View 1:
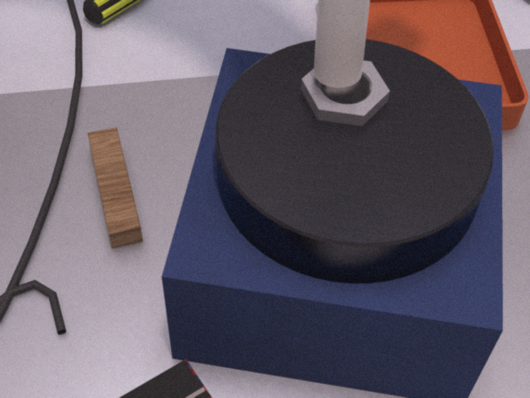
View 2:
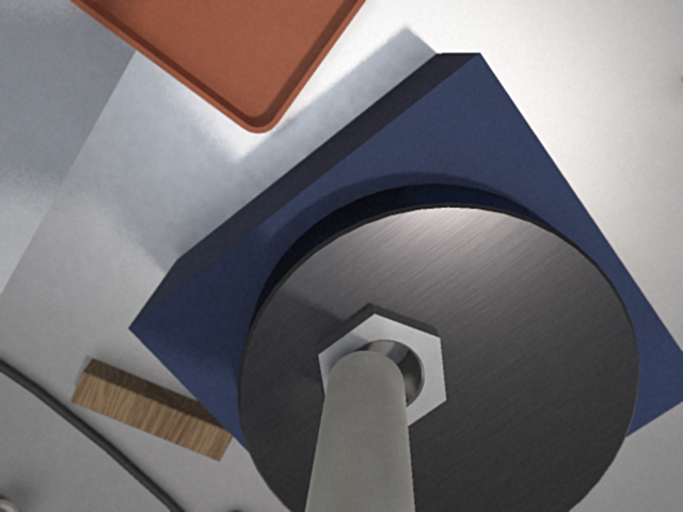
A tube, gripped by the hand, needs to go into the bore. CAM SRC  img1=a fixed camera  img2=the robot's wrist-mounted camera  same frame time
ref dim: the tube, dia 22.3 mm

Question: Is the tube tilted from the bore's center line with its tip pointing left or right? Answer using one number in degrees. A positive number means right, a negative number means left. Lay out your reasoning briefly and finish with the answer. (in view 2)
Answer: Tip at [365, 386]
50 mm back along its center line: [361, 490]
If it were straight, that would be at [380, 499]
The difference has a component of 17.4 px left
At about 4.62 px/mm, that's 17.4 / 4.62 = 3.8 mm
Its rear end leans asin(3.8 / 50) = 4° that way, so its tip points right
Final answer: 4
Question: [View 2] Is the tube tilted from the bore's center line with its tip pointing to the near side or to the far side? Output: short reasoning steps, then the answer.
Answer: Tip at [365, 386]
50 mm back along its center line: [361, 490]
If it were straight, that would be at [380, 499]
The difference has a component of 10.8 px to the near side
At about 3.88 px/mm, that's 10.8 / 3.88 = 2.8 mm
Its rear end leans asin(2.8 / 50) = 3° that way, so its tip points to the far side
Final answer: Far side
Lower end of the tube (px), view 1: [337, 72]
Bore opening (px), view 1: [345, 84]
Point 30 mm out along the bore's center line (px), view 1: [352, 35]
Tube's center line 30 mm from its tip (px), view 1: [342, 18]
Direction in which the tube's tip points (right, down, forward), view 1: [0.00, 0.67, 0.74]
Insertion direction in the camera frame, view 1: [-0.03, 0.60, 0.80]
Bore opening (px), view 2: [383, 377]
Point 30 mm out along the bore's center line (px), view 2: [393, 434]
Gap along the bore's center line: 4.3 mm
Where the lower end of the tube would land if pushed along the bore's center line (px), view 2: [364, 379]
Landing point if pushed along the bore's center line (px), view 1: [336, 78]
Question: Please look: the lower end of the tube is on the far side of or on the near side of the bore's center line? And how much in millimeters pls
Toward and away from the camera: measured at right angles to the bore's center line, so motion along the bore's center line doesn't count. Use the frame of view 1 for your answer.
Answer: Far side, 3.2 mm
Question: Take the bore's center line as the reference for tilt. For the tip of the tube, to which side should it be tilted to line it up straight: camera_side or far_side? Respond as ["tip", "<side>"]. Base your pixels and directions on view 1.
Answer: ["tip", "far_side"]
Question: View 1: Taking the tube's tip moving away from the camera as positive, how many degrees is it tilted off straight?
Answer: -5°
